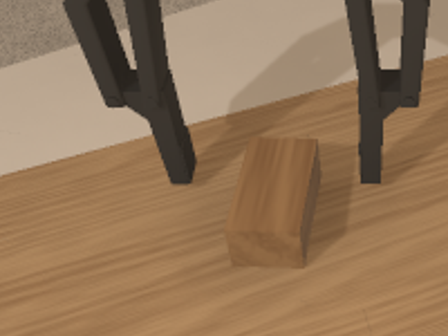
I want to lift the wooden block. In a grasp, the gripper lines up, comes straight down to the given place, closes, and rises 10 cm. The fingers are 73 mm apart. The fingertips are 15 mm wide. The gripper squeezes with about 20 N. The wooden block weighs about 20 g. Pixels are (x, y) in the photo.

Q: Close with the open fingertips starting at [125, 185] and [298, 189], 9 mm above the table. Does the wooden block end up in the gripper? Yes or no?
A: No
